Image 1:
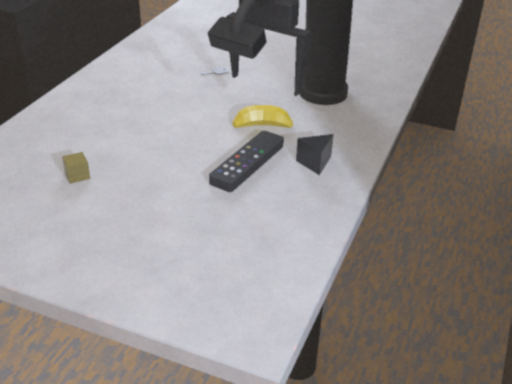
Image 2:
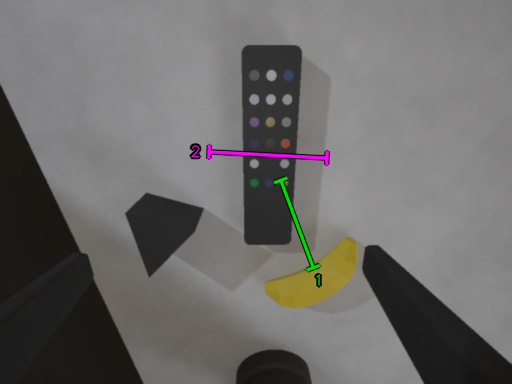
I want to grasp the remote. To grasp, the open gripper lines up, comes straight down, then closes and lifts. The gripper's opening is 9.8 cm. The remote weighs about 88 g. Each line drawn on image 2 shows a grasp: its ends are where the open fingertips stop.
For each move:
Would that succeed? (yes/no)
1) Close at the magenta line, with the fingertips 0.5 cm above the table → yes
